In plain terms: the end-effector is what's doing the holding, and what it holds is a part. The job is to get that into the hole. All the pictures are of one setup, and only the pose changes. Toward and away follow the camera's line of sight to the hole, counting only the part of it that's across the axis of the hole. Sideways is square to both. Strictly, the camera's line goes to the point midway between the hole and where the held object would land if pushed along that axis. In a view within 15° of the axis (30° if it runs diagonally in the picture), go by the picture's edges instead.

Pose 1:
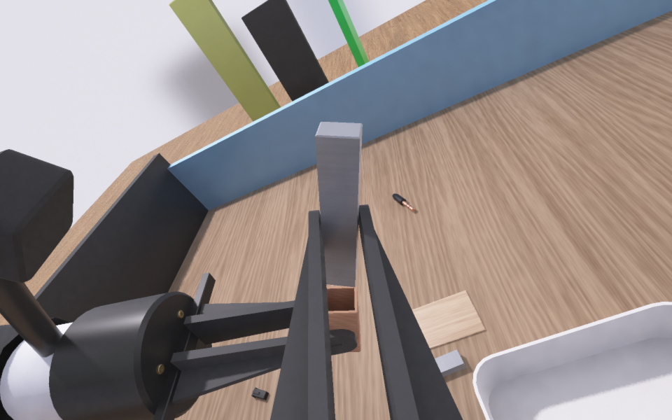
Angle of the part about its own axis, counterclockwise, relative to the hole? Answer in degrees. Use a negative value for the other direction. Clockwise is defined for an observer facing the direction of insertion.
-6
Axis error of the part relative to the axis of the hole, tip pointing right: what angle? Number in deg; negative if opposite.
-4
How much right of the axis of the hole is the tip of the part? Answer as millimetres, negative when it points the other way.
+3.5
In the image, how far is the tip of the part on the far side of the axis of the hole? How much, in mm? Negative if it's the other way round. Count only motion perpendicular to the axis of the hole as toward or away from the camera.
+2.6
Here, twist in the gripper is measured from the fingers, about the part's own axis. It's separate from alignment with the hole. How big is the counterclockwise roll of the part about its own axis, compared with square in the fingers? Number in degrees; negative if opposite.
-12
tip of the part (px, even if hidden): [341, 277]
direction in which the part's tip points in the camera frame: [0.02, 0.75, 0.66]

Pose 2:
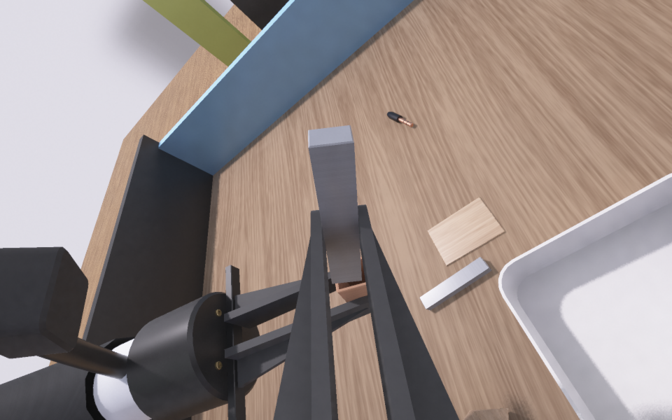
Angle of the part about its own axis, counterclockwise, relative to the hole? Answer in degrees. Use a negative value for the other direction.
-3
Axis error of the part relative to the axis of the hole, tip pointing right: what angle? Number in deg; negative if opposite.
-12
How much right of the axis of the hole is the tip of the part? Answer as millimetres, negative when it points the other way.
-0.3
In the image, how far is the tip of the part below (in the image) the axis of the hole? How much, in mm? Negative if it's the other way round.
+4.9
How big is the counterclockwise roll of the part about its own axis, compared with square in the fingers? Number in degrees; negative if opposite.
0
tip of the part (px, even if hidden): [345, 273]
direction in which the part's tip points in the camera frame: [0.09, 0.70, 0.71]

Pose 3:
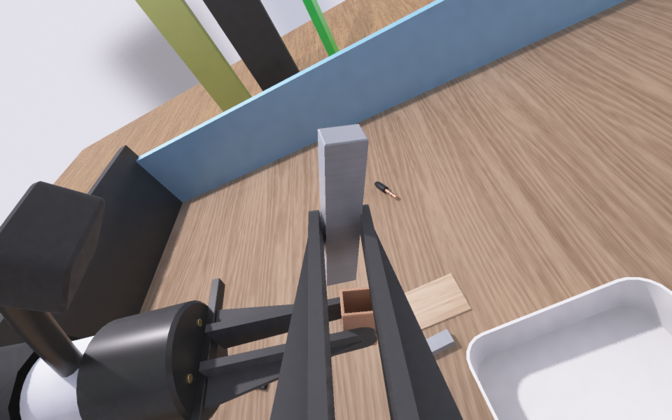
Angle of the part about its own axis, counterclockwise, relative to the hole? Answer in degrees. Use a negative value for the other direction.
+10
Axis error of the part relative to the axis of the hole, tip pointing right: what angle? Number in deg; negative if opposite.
-3
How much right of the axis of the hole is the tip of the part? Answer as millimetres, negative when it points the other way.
-10.3
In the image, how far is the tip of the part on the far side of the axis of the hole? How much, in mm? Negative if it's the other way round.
+0.1
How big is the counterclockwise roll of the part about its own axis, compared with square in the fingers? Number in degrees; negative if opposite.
+10
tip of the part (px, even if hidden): [338, 274]
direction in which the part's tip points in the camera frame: [0.00, 0.72, 0.70]

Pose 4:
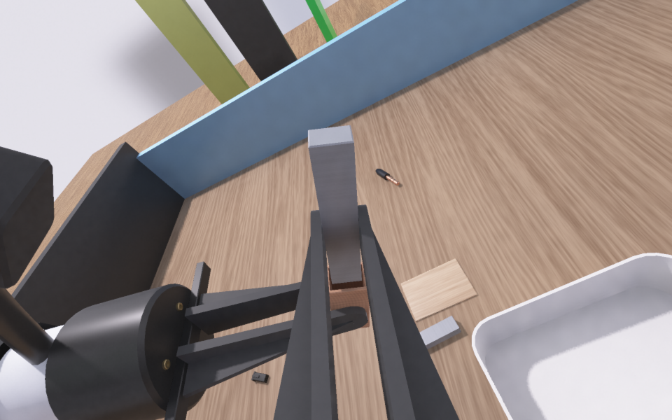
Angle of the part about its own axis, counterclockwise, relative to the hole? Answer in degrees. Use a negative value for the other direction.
0
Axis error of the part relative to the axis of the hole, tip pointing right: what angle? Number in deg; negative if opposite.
0
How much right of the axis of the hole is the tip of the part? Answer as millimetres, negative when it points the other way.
0.0
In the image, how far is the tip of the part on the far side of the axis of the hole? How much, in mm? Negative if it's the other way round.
0.0
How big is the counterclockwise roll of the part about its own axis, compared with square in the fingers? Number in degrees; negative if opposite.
0
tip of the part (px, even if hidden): [345, 273]
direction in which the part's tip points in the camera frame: [0.09, 0.70, 0.71]

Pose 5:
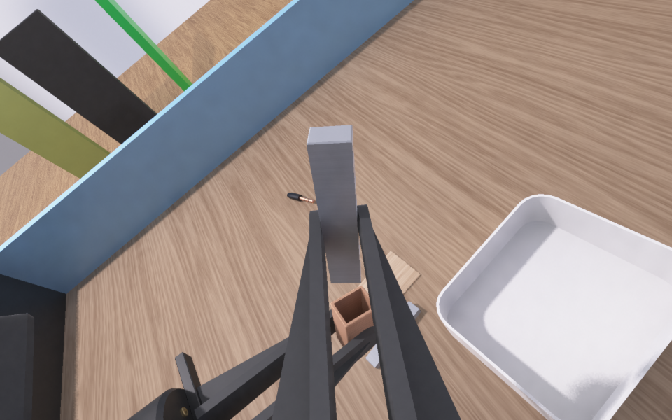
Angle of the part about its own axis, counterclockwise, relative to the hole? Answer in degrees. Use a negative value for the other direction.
-33
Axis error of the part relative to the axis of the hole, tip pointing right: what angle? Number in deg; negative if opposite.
0
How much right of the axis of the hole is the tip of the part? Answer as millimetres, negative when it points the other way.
-2.4
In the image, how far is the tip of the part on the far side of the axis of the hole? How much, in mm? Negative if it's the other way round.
+4.7
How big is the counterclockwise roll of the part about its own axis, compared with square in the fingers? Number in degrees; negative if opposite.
-7
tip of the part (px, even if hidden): [346, 274]
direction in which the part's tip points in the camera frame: [0.09, 0.72, 0.69]

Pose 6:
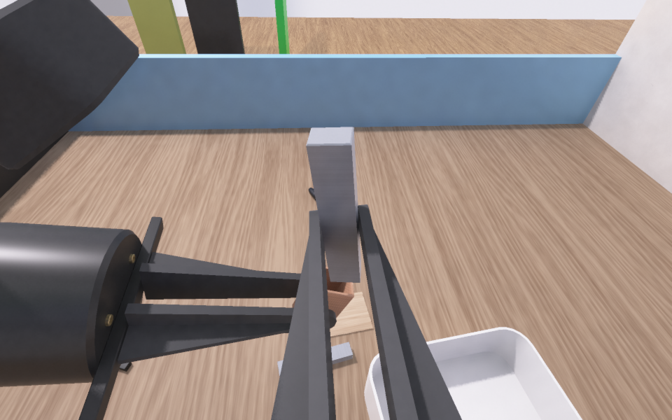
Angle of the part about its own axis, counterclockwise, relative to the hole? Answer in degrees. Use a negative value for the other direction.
-10
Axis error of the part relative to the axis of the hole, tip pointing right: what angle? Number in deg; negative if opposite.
+23
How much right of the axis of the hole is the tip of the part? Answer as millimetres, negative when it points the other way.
+2.2
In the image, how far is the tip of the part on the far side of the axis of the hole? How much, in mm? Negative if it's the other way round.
-3.5
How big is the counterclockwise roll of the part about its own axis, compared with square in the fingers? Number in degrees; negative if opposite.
-10
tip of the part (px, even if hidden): [346, 273]
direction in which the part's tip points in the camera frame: [0.09, 0.70, 0.71]

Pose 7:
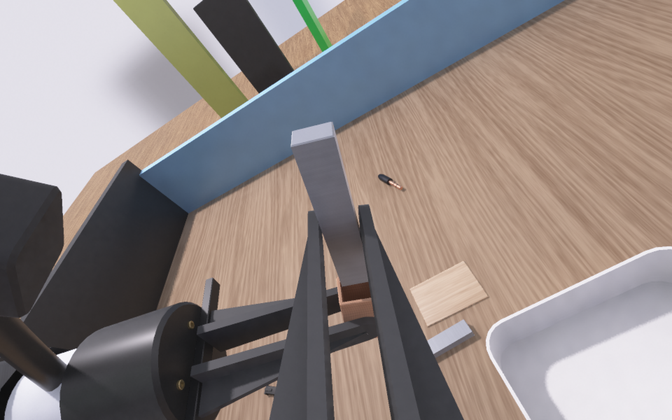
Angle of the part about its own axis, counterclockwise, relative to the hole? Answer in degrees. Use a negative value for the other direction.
-2
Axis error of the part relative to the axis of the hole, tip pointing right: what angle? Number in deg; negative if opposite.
+5
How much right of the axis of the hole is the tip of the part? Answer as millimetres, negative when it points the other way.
-0.2
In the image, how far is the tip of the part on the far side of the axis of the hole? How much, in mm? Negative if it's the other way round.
+2.7
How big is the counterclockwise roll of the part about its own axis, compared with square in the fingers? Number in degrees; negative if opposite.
0
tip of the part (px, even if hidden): [355, 275]
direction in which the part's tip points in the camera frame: [0.23, 0.72, 0.65]

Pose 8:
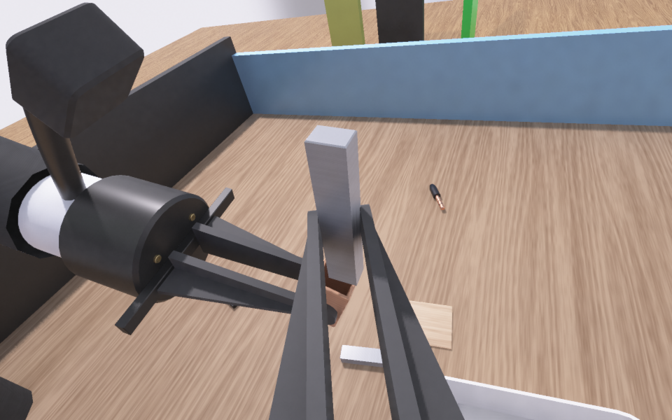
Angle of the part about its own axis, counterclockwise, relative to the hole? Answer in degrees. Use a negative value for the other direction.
0
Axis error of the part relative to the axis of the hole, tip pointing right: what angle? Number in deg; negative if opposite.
+17
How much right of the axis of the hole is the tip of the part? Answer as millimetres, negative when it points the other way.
+3.7
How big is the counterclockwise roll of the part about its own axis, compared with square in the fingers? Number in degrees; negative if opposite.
-26
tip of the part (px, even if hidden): [346, 273]
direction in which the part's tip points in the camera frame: [0.09, 0.70, 0.71]
